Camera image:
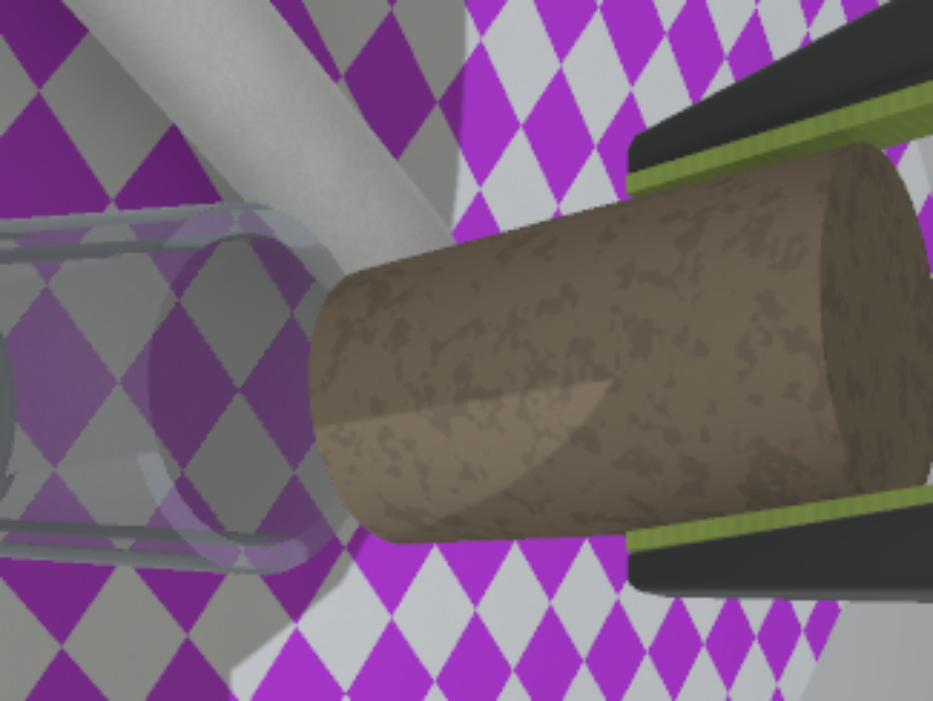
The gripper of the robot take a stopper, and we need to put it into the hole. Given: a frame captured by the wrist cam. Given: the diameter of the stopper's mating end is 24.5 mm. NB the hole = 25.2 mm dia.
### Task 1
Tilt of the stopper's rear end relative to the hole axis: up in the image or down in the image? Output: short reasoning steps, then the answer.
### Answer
Tip at (389, 409)
30 mm back along its center line: (720, 359)
If it were straight, that would be at (703, 410)
The difference has a component of 51.8 px up in the image
At about 13.91 px/mm, that's 51.8 / 13.91 = 3.7 mm
Its rear end leans asin(3.7 / 30) = 7° that way, so its tip points down in the image
Final answer: up

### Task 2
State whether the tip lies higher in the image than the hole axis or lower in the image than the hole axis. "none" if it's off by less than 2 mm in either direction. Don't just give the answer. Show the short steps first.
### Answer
Tip at (389, 409), hole at (260, 393)
Gap along the axis ≈ 9.3 mm
Pushed straight in, it lands at (305, 408)
Its miss has a component of 15.2 px down in the image
Scale that way ≈ 12.27 px/mm
Offset = 15.2 / 12.27 = 1.2 mm
Final answer: none

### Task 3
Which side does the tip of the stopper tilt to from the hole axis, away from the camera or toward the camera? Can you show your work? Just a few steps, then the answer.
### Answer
If it were straight, the stopper would be seen about 51° from end-on
It's seen about 57° from end-on
Its rear end leans 57 - 51 = 6° away from the camera, so its tip points toward the camera
Final answer: toward

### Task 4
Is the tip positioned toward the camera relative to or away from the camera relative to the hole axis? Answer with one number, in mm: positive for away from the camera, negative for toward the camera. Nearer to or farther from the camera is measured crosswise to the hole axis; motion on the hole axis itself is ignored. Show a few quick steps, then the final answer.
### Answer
Tip at (389, 409), hole at (260, 393)
Gap along the axis ≈ 9.3 mm
Pushed straight in, it lands at (305, 408)
Its miss has a component of 44.1 px away from the camera
Scale that way ≈ 8.1 px/mm
Offset = 44.1 / 8.1 = 5.4 mm
Final answer: 5.4
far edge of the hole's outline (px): (358, 393)
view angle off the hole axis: 47°
